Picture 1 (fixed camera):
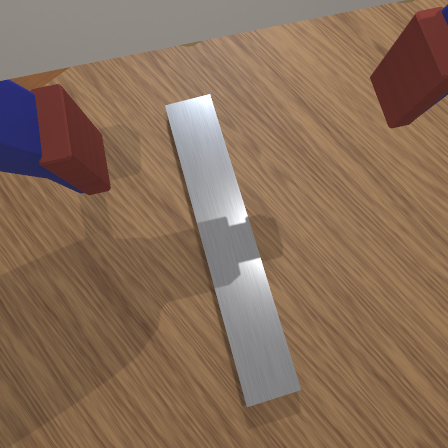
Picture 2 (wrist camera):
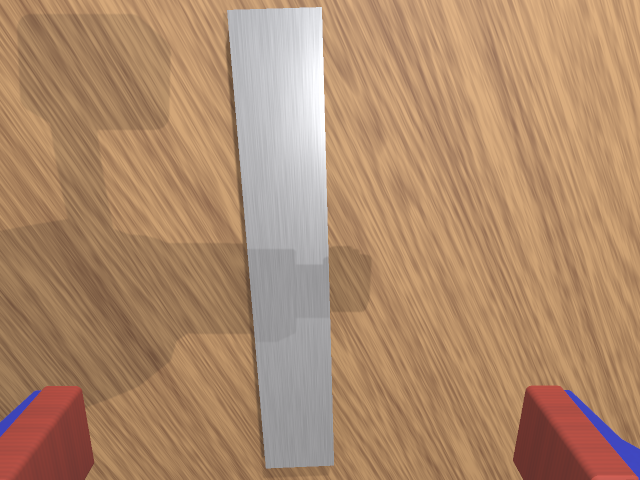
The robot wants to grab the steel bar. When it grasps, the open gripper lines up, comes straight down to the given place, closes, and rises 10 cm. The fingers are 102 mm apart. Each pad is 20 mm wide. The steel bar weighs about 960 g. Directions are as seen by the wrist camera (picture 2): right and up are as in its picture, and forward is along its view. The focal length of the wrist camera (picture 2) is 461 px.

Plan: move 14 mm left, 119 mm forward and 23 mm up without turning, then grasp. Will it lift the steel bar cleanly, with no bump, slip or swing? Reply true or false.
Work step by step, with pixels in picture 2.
Open fingertips: (182, 281) and (388, 282)
Their height above the table: 21 mm
Way in: clear.
Between the pads: nothing. They close 9 mm short of it.
Answer: false

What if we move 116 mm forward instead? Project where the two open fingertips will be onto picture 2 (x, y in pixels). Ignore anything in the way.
(208, 329) and (416, 330)

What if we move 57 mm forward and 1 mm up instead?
(168, 359) and (451, 359)

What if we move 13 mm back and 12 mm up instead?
(57, 394) and (544, 393)

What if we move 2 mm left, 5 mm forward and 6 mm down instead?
(93, 441) and (502, 439)

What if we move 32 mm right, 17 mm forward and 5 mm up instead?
(237, 380) and (606, 380)
